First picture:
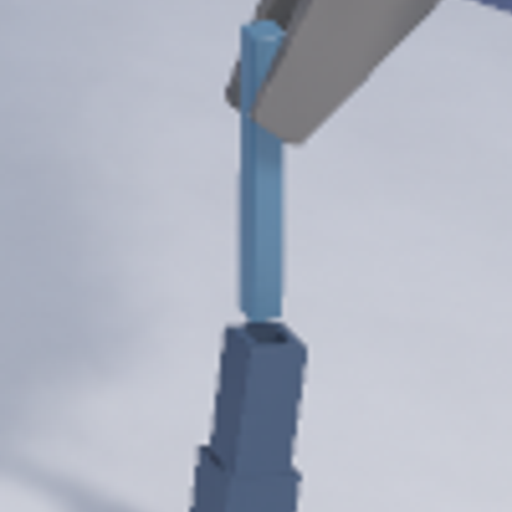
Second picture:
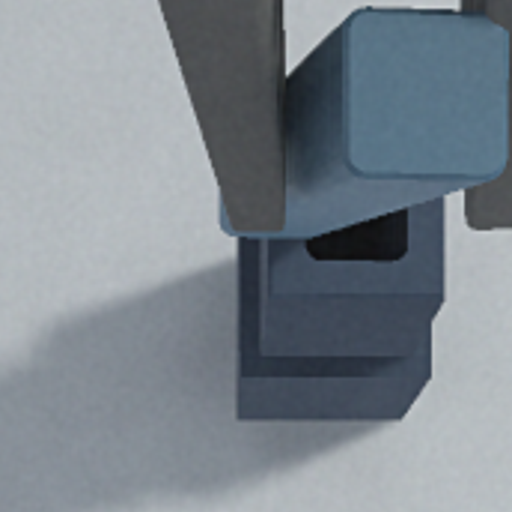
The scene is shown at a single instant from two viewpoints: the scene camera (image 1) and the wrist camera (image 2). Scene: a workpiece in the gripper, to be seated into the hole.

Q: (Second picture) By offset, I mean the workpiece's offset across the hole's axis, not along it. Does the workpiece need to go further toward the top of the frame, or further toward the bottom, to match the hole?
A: Further toward the bottom
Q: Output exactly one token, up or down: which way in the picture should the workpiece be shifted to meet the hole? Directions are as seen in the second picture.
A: down
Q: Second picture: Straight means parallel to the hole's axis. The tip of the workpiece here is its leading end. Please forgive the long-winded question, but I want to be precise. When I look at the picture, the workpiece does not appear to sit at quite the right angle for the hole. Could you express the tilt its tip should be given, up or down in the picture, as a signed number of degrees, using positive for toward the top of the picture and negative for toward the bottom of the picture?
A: -9°
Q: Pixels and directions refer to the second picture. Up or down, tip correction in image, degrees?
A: Down 9°
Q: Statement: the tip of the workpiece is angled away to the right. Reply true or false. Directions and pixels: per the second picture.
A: false
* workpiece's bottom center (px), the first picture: (260,313)
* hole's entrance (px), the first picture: (266,335)
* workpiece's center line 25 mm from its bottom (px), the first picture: (261,220)
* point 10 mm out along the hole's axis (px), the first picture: (271,296)
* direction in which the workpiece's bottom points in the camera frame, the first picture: [-0.07, 0.80, 0.60]
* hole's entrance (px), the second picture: (356,209)
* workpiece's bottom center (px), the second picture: (269,186)
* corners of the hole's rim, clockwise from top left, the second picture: (304,158), (407,159), (408,261), (305,260)
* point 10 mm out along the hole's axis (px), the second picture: (364,182)
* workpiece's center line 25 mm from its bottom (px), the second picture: (307,163)
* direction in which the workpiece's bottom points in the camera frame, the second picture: [-0.18, -0.08, 0.98]
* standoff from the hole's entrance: 0.24 cm
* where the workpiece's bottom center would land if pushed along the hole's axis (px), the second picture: (269,192)
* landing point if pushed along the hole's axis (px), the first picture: (259,322)
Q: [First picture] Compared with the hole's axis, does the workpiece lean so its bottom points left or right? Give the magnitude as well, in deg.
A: 6 deg right
